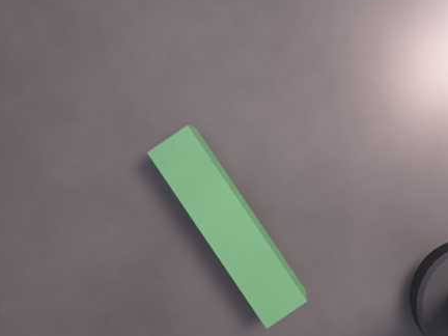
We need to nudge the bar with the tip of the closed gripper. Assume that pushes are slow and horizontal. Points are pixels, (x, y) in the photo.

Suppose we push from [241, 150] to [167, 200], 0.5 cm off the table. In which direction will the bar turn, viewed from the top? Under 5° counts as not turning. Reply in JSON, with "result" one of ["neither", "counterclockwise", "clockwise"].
{"result": "counterclockwise"}
